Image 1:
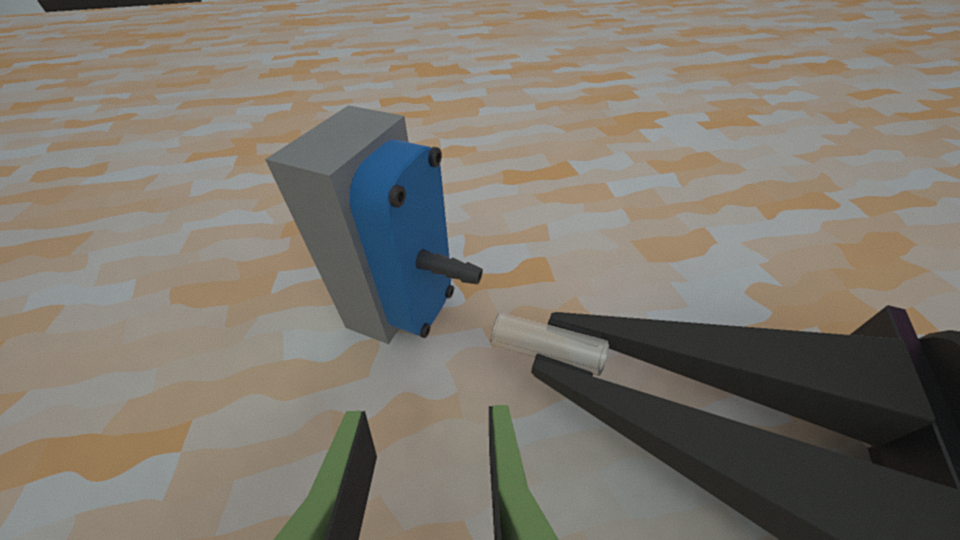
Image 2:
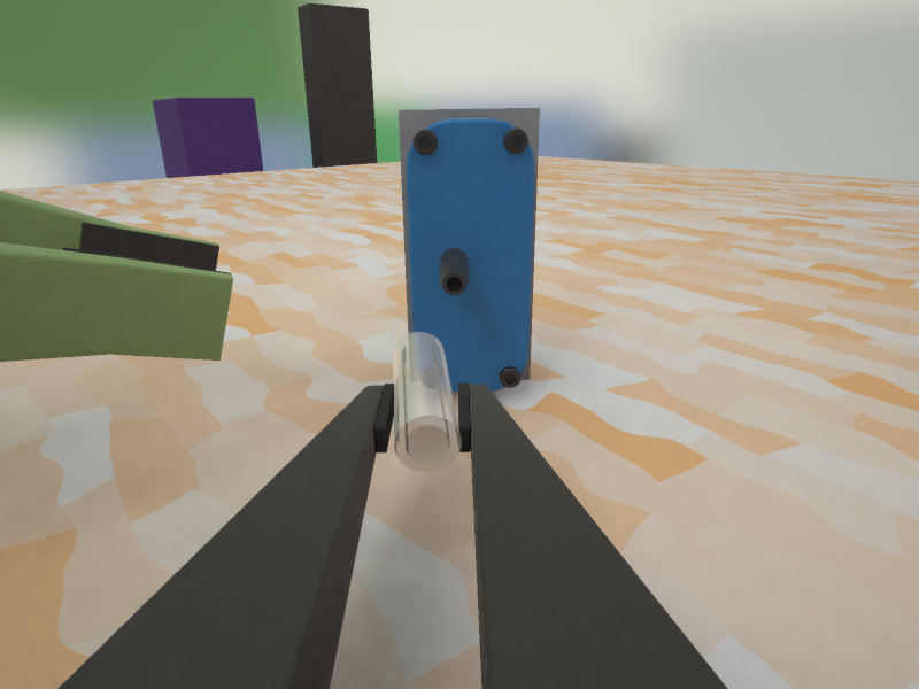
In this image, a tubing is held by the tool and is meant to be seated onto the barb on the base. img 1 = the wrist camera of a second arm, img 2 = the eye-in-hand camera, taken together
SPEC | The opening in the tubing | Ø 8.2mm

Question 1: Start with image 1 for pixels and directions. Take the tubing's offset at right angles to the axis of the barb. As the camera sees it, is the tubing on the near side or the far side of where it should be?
the far side

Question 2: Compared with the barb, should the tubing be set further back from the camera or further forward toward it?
Further forward

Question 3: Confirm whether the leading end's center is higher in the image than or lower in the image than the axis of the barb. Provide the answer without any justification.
Lower

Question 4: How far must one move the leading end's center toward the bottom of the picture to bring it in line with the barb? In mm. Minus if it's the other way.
-16
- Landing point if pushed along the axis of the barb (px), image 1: (470, 320)
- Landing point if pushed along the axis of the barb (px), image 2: (421, 340)
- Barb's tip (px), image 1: (479, 276)

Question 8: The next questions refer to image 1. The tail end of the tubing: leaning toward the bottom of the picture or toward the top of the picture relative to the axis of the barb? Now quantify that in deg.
3° up

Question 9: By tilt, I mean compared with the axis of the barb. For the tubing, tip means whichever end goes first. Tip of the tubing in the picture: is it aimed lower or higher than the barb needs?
lower
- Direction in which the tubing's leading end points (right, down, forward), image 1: [-0.95, -0.24, 0.18]
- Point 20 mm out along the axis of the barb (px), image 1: (533, 292)
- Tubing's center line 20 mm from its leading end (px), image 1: (549, 343)
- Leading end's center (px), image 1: (494, 328)
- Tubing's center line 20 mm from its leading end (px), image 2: (423, 394)
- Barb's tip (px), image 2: (454, 284)
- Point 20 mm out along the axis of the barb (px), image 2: (454, 309)

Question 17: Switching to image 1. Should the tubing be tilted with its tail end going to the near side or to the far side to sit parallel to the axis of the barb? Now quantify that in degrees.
5° to the near side

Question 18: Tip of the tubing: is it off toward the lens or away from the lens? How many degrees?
Toward the lens, 5°
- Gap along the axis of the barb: 9 mm
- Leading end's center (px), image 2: (418, 354)

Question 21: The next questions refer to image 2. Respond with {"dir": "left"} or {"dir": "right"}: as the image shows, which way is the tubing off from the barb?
{"dir": "left"}

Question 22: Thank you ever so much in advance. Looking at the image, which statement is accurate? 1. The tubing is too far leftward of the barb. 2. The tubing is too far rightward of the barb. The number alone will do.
1
